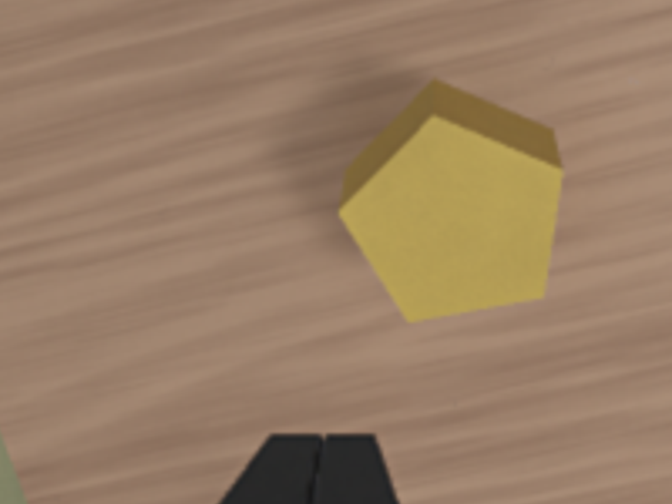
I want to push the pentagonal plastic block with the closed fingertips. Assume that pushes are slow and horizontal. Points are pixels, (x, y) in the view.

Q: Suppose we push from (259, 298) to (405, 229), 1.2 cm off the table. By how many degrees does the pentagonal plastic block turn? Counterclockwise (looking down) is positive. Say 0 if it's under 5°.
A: 0
